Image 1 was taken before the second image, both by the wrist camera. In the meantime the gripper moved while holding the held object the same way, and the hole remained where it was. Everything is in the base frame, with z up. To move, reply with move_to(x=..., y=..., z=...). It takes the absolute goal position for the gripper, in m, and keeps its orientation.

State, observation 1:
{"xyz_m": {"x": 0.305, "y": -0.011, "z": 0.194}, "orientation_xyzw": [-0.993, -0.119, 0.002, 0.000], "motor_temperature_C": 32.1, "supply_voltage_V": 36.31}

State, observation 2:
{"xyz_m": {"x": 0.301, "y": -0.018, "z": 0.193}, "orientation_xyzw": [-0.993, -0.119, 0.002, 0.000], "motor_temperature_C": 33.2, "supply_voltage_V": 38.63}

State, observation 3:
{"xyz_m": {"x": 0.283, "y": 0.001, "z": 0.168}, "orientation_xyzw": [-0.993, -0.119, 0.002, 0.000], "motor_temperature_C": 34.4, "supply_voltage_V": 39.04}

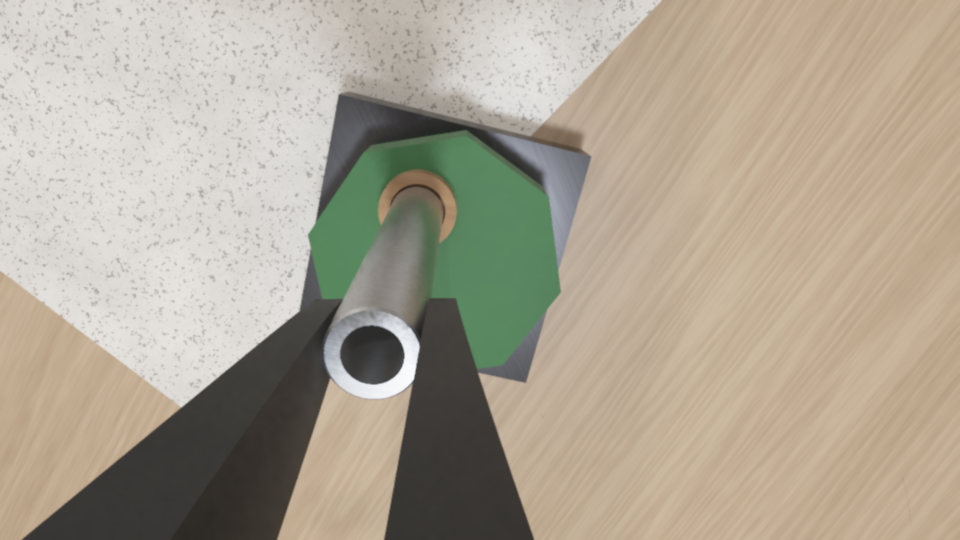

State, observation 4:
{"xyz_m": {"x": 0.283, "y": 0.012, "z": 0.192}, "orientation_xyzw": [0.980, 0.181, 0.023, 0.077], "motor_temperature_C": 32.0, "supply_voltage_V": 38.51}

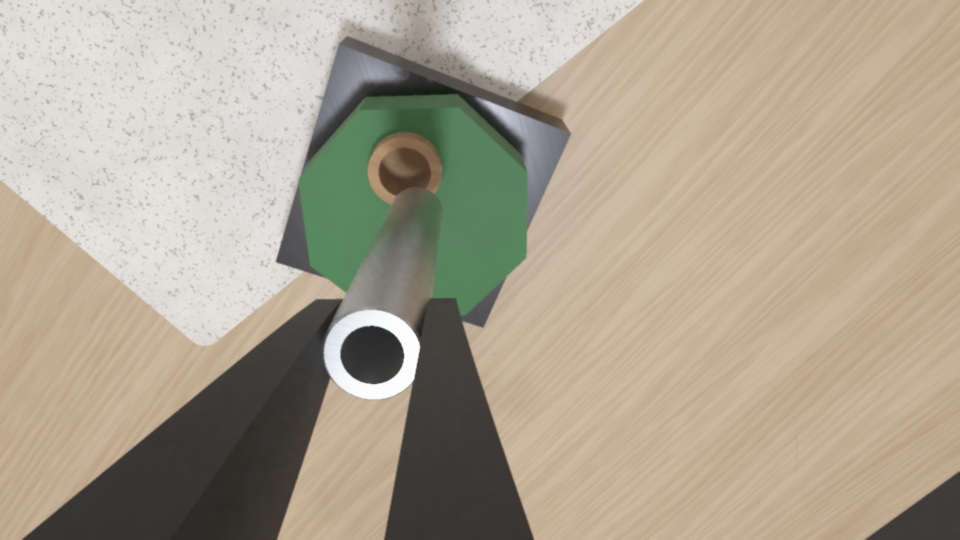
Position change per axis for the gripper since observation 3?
{"x": 0.000, "y": 0.011, "z": 0.024}

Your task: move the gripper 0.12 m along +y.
move_to(x=0.283, y=0.132, z=0.192)
